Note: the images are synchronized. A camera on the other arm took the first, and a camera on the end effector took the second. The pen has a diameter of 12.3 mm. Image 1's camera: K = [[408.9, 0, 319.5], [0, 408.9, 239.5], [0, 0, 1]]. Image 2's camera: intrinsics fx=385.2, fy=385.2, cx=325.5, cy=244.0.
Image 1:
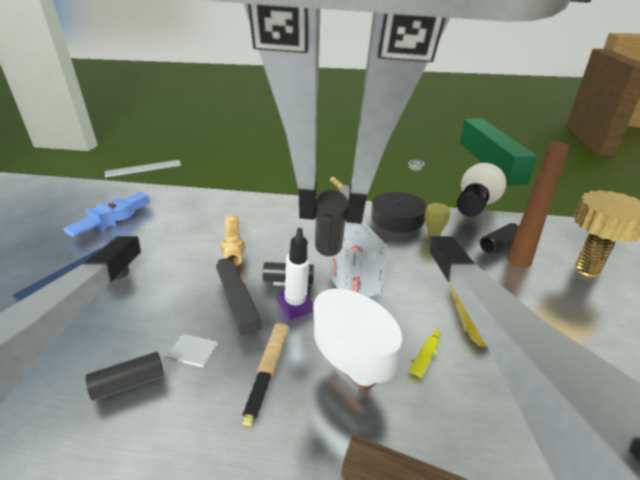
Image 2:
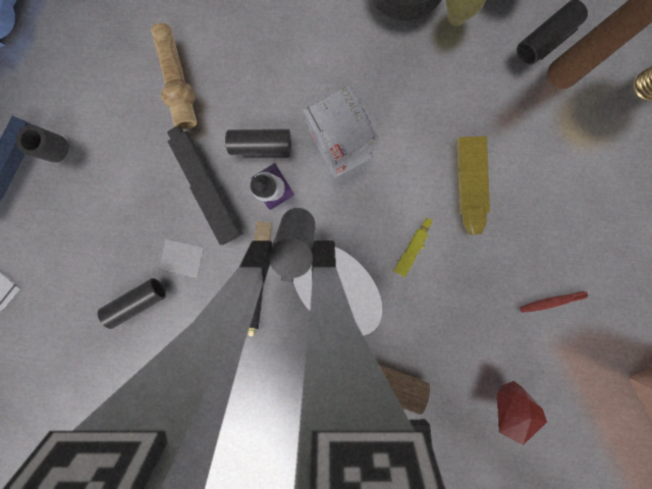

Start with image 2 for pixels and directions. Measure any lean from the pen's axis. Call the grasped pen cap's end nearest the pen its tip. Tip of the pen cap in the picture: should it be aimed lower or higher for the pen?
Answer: lower
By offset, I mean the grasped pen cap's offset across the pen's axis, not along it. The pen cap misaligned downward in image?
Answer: Yes
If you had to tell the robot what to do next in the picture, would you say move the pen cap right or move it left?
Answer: I'd say move it left.
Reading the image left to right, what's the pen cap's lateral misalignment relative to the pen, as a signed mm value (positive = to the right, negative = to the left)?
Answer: +18 mm
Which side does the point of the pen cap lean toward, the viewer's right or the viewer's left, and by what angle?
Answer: The viewer's right, 2°
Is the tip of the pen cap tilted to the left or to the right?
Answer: The tip is tilted to the right.
